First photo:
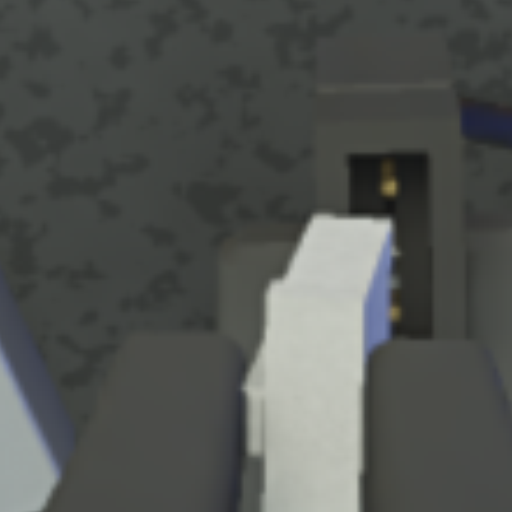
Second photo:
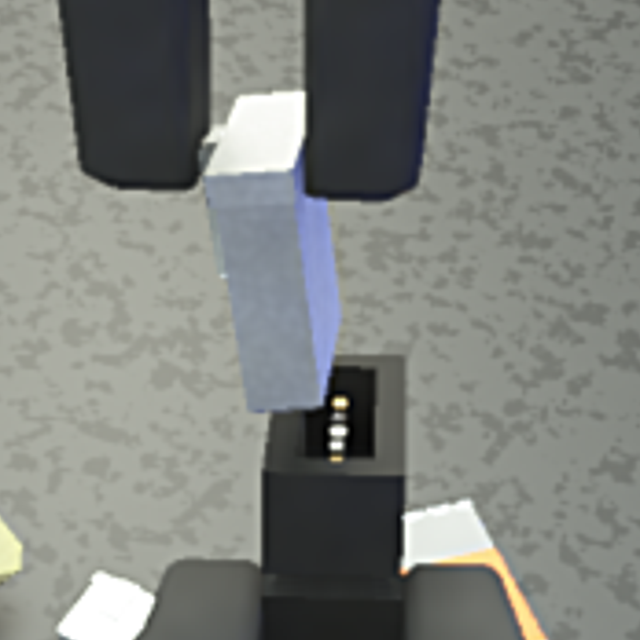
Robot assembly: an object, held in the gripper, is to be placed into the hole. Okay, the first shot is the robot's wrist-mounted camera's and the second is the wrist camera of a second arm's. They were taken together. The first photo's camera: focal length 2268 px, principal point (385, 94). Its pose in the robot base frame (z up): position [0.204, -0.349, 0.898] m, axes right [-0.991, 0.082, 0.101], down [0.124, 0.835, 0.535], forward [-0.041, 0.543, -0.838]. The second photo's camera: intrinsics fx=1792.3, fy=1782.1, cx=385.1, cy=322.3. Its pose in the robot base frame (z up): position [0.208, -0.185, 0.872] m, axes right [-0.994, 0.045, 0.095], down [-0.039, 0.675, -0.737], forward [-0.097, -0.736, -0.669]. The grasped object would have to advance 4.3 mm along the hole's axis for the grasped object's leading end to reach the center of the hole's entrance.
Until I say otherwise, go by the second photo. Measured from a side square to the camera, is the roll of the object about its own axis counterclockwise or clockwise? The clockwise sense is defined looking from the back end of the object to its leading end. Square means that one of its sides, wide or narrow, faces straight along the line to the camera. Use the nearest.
Clockwise
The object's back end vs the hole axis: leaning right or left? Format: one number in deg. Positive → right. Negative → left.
-8
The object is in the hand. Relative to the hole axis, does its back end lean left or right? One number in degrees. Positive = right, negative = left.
-8
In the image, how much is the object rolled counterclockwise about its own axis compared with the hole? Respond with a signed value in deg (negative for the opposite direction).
-3
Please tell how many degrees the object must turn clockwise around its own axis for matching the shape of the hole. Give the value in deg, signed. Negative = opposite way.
-3
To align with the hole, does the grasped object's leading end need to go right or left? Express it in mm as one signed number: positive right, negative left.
2.7
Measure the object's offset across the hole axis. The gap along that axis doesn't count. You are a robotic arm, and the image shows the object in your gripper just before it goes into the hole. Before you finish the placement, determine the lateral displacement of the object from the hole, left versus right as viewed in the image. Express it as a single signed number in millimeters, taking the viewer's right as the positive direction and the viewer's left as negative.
-2.7 mm
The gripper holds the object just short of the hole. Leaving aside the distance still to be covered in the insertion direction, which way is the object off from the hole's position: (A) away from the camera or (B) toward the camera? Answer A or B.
B
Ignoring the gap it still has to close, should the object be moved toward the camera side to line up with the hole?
No
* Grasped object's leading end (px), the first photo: (350, 322)
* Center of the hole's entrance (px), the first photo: (391, 259)
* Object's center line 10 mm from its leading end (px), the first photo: (327, 388)
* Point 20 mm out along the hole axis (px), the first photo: (400, 383)
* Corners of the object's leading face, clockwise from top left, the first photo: (314, 214), (391, 219), (385, 428), (310, 423)
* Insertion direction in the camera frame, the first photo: [-0.02, -0.25, 0.97]
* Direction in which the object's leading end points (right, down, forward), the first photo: [0.11, -0.26, 0.96]
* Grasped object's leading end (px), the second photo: (297, 365)
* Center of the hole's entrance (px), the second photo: (338, 410)
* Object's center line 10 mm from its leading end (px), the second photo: (276, 217)
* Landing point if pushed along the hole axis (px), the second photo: (296, 425)
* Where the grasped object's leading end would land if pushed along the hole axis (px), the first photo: (349, 298)
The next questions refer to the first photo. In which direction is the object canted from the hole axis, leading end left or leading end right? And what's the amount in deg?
8° right
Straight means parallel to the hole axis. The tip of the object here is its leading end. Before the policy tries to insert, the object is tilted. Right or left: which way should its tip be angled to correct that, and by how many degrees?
Left, 8 degrees
